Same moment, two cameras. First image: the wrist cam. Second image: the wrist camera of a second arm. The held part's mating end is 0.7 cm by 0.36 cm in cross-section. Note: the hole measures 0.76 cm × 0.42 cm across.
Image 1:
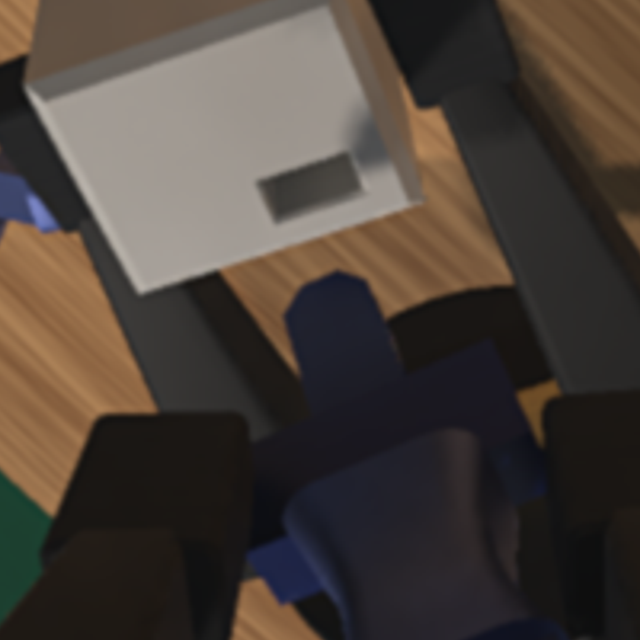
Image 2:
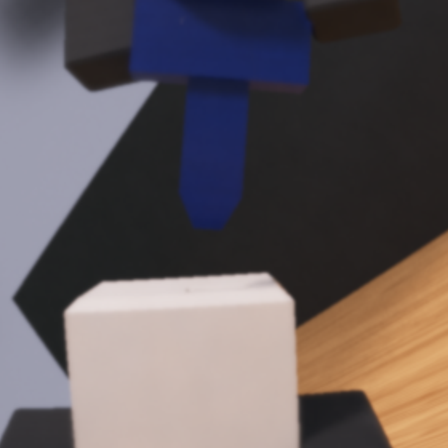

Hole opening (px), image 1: [312, 187]
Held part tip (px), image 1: [322, 284]
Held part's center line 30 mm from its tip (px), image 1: [416, 556]
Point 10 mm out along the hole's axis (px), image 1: [321, 264]
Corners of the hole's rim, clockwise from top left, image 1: [259, 182], [348, 153], [364, 191], [277, 220]
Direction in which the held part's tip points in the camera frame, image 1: [-0.21, -0.42, 0.88]
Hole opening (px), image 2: [220, 287]
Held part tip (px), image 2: [207, 228]
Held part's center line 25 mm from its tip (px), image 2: [222, 16]
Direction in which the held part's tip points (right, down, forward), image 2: [-0.08, 1.00, -0.02]
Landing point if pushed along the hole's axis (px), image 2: [211, 292]
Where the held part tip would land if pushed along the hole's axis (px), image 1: [316, 227]
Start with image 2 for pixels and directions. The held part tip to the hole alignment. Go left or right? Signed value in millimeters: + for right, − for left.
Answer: 1.1
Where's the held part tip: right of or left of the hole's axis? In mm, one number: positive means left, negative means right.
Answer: 1.1
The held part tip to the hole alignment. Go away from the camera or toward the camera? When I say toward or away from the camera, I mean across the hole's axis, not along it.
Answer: Away
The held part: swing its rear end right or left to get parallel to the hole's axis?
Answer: Left
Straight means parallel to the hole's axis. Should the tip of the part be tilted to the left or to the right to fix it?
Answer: The tip should be tilted to the right.
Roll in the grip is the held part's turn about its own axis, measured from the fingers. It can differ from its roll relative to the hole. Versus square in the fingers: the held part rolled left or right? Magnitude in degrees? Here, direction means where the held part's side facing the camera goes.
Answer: Right, 17.2 degrees
